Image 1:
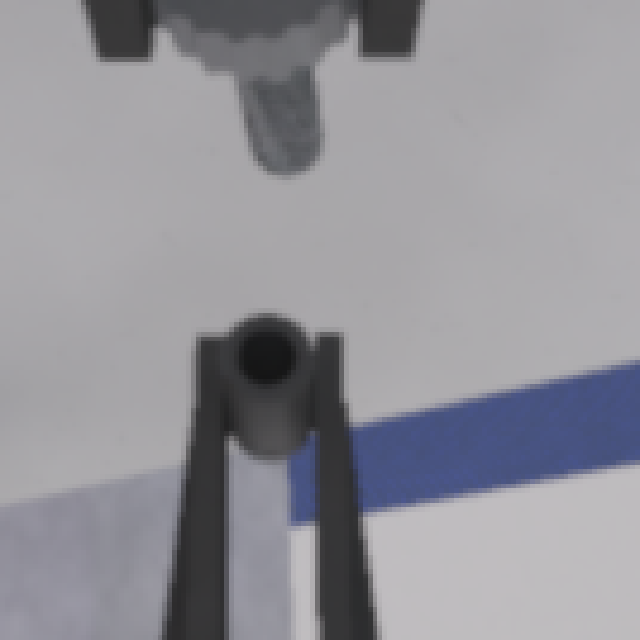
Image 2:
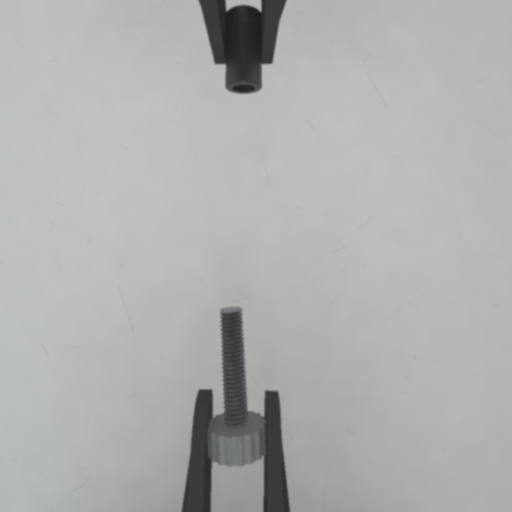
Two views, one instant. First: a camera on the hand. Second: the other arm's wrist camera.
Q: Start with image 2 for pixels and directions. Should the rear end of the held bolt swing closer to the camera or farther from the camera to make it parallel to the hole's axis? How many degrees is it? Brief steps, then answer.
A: If it were straight, the held bolt would be seen about 101° from end-on
It's seen about 99° from end-on
Its rear end leans 101 - 99 = 2° closer to the camera, so its tip points farther from the camera
So: Farther, 2°
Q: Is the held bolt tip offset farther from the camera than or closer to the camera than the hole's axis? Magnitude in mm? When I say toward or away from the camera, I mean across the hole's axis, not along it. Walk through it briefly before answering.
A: Image 2: tip at (230, 308), hole at (243, 88)
Image 1: tip at (287, 145), hole at (266, 357)
Let g be the gap along the axis, d the offset away from image 2's camera, and s the offset to the right in image 2
s ≈ -3.3 mm
In image 2 it looks 55.6 mm out along the axis: 0.94 g + 0.33 d = 55.6
In image 1 it looks 16.9 mm out along the axis: 0.33 g + 0.94 d + 0.1 s = 16.9
Solving: g = 60.1 mm, d = -2.8 mm
So: Closer, 2.8 mm
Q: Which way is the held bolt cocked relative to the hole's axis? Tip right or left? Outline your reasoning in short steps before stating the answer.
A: Tip at (230, 308)
30 mm back along its center line: (237, 443)
If it were straight, that would be at (230, 442)
The difference has a component of 7.3 px right
At about 4.2 px/mm, that's 7.3 / 4.2 = 1.7 mm
Its rear end leans asin(1.7 / 30) = 3° that way, so its tip points left
So: Left
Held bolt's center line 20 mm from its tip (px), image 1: (266, 25)
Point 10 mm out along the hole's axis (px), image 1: (264, 326)
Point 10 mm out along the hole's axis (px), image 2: (243, 121)
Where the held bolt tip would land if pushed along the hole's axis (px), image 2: (232, 85)
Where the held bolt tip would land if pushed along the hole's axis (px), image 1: (295, 382)
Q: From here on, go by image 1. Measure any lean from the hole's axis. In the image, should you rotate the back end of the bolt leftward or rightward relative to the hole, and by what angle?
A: Rightward, 3°
